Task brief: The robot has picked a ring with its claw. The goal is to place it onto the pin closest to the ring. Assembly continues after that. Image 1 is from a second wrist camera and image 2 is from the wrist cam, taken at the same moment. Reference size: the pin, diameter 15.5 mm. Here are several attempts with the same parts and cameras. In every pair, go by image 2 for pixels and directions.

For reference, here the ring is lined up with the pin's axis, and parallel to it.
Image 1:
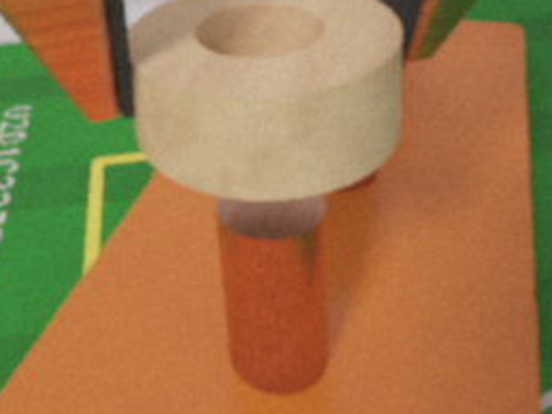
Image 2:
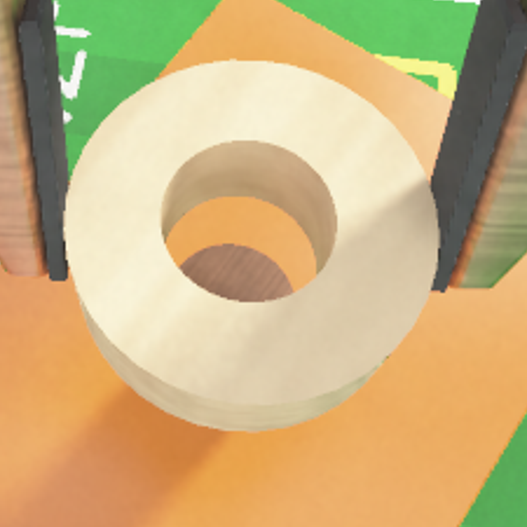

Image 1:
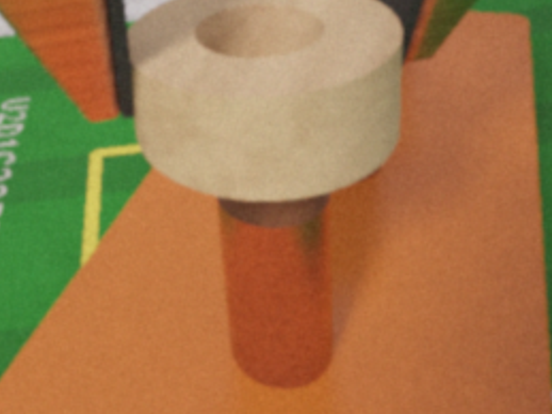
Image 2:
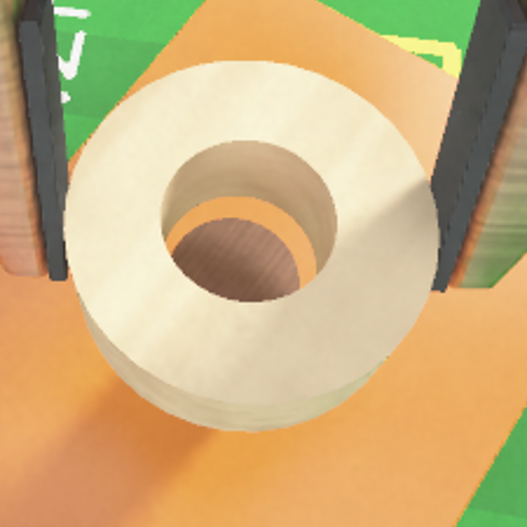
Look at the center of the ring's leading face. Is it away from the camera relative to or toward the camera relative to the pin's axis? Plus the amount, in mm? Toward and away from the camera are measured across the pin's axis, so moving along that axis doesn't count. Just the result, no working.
2 mm toward

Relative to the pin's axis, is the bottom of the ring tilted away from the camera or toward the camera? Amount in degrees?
0°

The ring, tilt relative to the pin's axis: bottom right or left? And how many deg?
0°

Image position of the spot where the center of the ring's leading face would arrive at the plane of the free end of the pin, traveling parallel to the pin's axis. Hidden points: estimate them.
[232, 295]
